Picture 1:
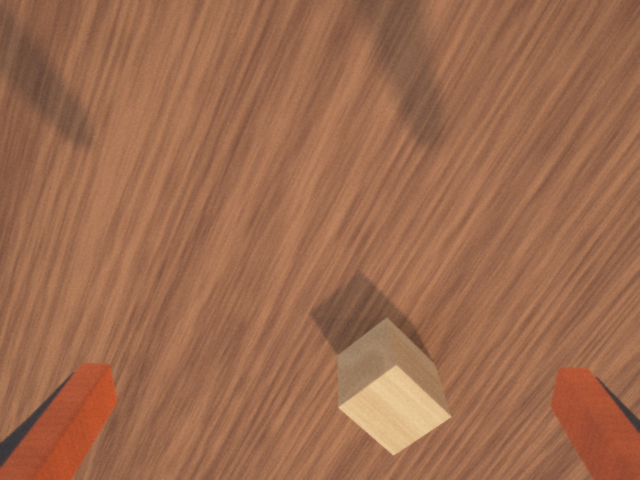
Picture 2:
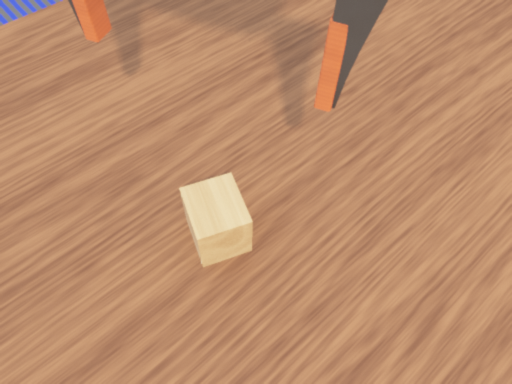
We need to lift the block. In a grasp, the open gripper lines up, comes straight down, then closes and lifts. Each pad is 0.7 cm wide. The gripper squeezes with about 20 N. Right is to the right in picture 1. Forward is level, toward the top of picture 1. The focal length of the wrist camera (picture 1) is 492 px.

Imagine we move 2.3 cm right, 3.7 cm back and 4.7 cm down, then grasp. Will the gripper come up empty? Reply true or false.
false
